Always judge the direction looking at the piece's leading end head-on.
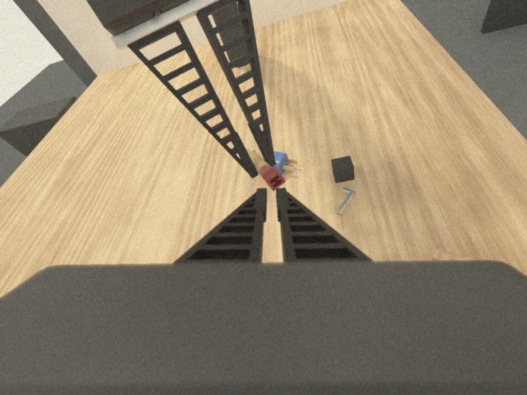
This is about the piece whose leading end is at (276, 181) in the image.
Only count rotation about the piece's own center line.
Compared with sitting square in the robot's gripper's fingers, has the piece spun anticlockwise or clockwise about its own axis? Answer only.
Anticlockwise
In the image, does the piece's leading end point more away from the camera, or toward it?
Toward
